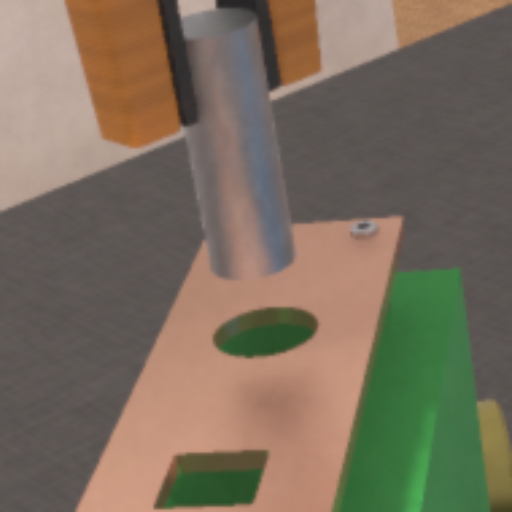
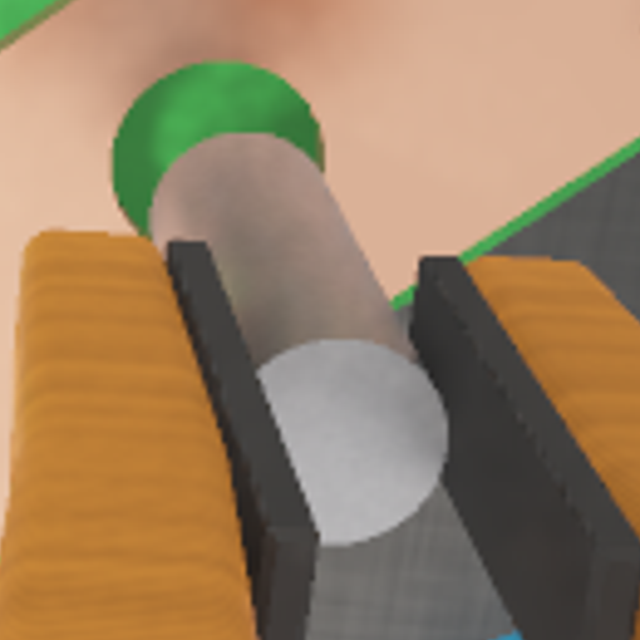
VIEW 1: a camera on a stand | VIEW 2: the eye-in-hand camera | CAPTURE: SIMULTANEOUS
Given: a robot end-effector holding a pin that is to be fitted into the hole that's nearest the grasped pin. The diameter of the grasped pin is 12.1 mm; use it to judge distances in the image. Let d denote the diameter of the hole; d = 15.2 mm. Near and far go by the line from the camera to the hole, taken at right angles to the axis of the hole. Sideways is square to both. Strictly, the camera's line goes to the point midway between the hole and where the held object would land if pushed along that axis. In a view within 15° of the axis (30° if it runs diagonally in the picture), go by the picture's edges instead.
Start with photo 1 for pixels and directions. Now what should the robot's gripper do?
It's lined up and straight, so push it straight in.
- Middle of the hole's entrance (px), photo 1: [265, 331]
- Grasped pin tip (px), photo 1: [253, 260]
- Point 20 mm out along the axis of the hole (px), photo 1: [243, 202]
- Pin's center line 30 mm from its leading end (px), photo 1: [217, 57]
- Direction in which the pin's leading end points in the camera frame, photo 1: [0.14, 0.91, 0.39]
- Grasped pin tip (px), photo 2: [241, 217]
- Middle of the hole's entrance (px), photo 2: [217, 163]
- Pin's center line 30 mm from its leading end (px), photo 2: [318, 405]
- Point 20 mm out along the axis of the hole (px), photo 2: [262, 266]
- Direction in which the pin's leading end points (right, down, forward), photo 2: [0.01, -0.31, 0.95]
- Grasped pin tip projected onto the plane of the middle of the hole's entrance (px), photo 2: [217, 163]
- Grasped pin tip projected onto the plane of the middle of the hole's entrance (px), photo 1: [265, 331]
